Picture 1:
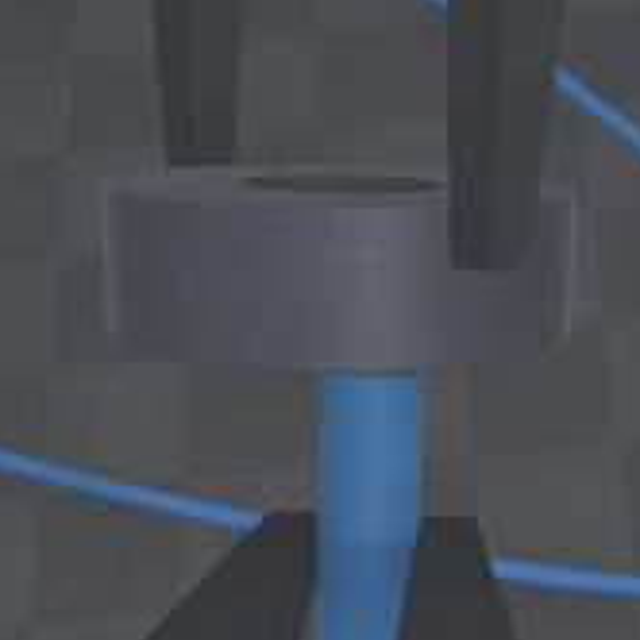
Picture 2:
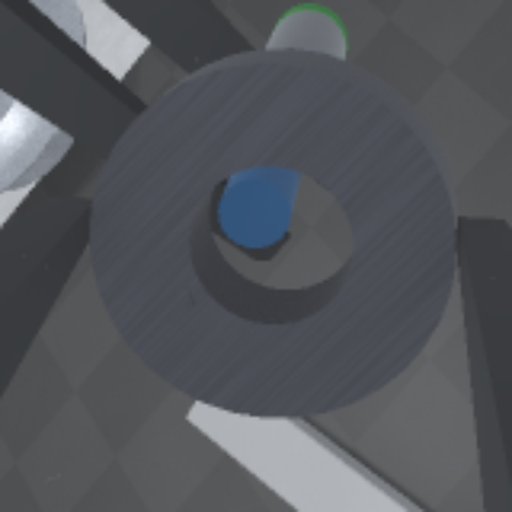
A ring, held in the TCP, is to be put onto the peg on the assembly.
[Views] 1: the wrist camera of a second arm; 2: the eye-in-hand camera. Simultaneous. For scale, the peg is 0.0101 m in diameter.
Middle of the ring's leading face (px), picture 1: [341, 328]
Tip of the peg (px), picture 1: [372, 369]
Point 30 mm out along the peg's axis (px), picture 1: [381, 63]
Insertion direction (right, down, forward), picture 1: [-0.04, 0.98, 0.18]
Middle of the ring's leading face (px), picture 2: [285, 217]
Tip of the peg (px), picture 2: [254, 213]
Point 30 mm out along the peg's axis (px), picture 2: [229, 290]
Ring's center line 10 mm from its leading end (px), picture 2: [275, 236]
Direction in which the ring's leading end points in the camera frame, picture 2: [0.08, -0.23, 0.97]
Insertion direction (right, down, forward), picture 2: [0.04, -0.28, 0.96]
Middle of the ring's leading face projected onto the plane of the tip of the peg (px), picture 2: [287, 209]
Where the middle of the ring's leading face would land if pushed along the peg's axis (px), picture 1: [340, 364]
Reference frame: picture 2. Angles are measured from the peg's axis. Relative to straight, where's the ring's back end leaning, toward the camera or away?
It's leaning toward the camera.
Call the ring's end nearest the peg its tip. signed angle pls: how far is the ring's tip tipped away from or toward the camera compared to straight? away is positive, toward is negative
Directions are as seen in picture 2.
+2°
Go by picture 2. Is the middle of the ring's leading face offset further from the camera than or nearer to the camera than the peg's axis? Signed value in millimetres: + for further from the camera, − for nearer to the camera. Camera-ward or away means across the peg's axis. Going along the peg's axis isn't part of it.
-2
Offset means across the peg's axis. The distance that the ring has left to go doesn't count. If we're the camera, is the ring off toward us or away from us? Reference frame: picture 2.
toward us
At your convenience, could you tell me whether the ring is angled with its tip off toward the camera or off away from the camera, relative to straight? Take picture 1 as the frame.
Away
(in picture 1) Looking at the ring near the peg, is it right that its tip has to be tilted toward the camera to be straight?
Yes
